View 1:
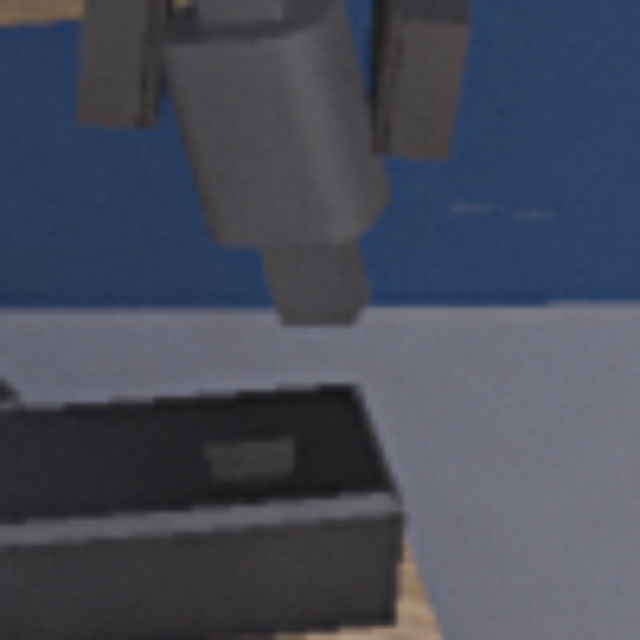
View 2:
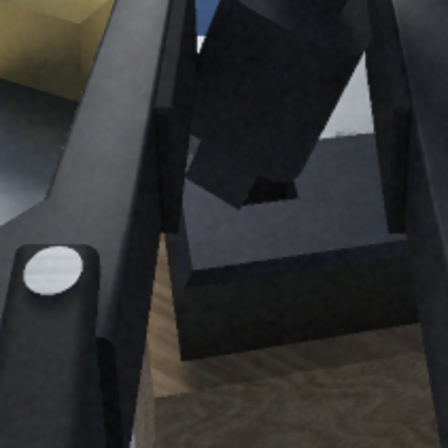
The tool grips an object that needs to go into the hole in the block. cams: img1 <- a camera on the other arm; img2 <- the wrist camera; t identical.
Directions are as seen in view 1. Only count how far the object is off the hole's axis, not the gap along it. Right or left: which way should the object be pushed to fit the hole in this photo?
It should be pushed to the left.

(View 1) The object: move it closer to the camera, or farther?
Closer

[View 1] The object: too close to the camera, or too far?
Too far

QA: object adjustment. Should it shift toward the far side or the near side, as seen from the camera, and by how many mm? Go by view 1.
Near side, 10.6 mm

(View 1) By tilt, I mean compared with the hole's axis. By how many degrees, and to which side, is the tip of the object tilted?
15° to the right

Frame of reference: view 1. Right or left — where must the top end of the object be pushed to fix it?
It must be pushed to the right.

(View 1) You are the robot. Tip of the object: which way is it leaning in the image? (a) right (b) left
a

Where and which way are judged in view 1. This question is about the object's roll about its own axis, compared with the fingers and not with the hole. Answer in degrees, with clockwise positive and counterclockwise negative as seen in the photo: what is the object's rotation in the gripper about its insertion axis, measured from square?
+21°

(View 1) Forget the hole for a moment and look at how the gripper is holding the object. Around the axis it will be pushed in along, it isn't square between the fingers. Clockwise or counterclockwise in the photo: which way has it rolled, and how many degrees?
clockwise, 21 degrees

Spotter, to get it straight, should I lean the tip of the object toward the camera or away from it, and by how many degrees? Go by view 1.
Away from the camera, 3°

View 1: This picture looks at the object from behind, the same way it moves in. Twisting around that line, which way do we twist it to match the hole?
Counterclockwise.

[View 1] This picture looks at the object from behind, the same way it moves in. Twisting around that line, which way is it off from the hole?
Clockwise.
